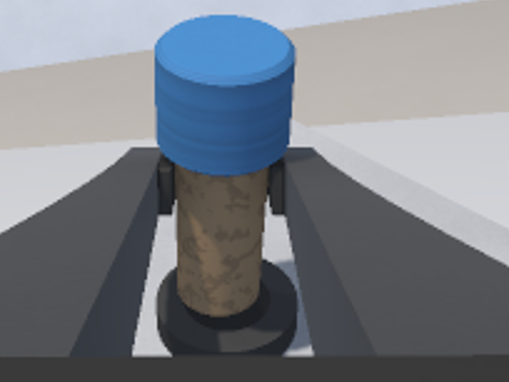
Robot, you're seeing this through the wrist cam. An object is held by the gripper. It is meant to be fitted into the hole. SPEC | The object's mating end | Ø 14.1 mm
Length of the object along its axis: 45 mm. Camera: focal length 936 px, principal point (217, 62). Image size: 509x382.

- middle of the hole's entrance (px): (226, 298)
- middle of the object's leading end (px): (218, 286)
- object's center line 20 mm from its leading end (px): (221, 187)
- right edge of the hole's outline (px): (270, 298)
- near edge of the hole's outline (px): (227, 330)
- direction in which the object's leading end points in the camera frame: [-0.02, 0.87, 0.49]
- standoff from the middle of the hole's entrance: 4.0 mm
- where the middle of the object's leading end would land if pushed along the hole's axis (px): (218, 304)
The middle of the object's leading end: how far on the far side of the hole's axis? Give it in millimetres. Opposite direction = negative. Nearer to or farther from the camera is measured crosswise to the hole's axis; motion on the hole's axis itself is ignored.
-1.4
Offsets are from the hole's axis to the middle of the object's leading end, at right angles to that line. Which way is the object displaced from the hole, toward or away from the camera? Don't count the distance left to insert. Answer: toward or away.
toward
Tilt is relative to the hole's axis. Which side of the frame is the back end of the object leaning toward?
Right
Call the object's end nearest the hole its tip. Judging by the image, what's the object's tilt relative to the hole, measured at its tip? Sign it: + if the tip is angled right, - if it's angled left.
-2°
